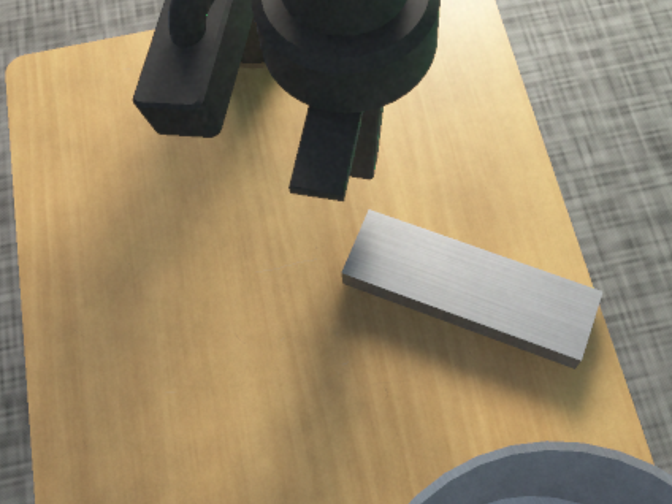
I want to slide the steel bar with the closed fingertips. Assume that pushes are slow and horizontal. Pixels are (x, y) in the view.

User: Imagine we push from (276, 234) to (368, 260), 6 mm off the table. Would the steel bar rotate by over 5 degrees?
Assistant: No.
